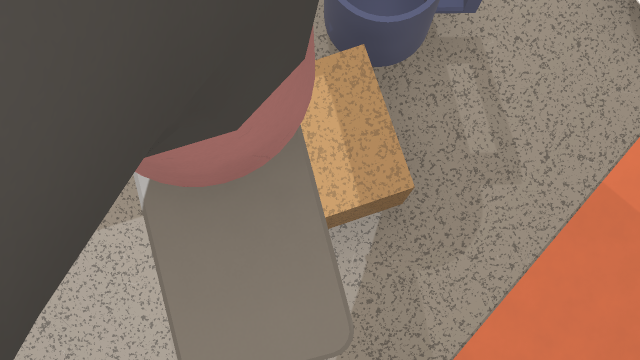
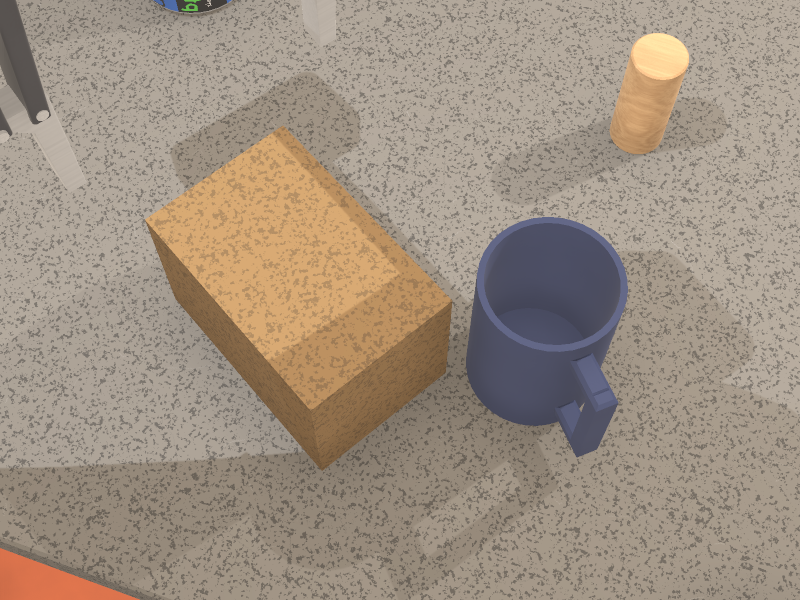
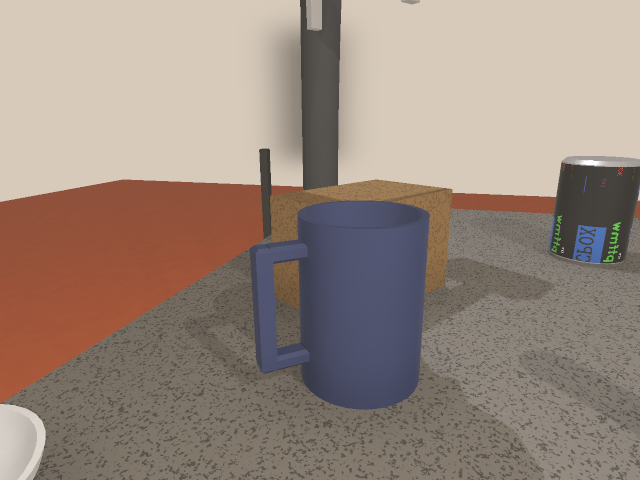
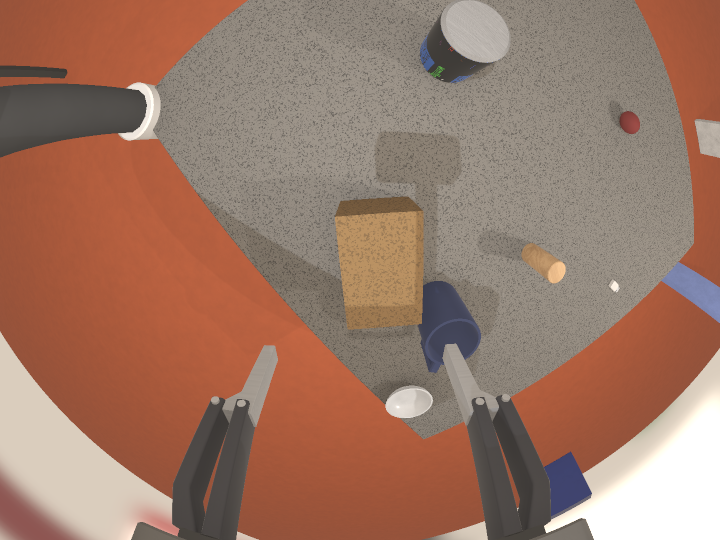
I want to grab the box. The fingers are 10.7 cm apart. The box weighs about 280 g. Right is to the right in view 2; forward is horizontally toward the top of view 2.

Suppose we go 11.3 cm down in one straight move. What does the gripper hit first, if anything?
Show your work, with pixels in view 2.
Path of the gripper's tip: [199, 102] to [235, 242]
Height above the table: 23.4 cm to 12.0 cm
Nothing is in the way.
Answer: Nothing
